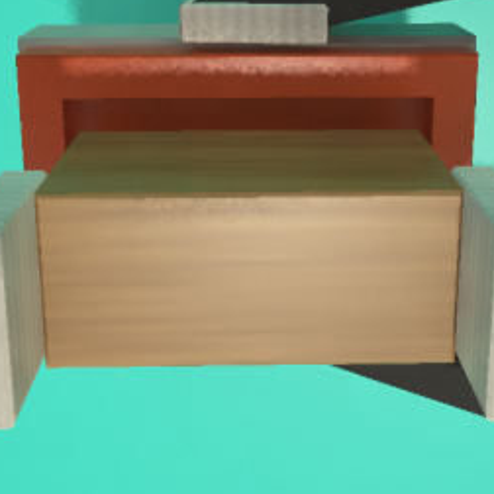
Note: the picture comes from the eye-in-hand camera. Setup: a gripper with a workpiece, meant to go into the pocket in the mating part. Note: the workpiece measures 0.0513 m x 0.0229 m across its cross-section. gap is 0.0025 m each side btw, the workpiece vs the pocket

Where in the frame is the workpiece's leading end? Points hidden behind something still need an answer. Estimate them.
(250, 200)
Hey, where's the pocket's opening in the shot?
(249, 185)
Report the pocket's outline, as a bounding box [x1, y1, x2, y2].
[61, 96, 434, 270]
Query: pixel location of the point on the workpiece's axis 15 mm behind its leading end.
(250, 237)
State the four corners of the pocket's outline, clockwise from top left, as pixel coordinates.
(61, 98), (434, 96), (426, 266), (72, 270)
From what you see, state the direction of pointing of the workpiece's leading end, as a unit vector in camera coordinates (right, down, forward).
[-0.03, -0.24, 0.97]
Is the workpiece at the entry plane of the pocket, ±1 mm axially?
Yes
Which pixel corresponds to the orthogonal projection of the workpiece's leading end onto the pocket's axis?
(249, 185)
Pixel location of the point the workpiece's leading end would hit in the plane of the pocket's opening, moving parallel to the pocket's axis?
(250, 200)
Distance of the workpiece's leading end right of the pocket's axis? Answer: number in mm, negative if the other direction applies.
0.1
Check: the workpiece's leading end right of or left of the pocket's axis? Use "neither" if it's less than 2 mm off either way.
neither
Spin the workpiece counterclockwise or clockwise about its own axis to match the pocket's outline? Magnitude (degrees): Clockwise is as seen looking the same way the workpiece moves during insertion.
0.0 degrees
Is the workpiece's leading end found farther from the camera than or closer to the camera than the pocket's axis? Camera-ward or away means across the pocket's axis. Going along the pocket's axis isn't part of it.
Farther
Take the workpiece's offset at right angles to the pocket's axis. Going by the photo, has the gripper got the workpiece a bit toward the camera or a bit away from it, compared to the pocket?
A bit away from the camera, 2.5 mm.
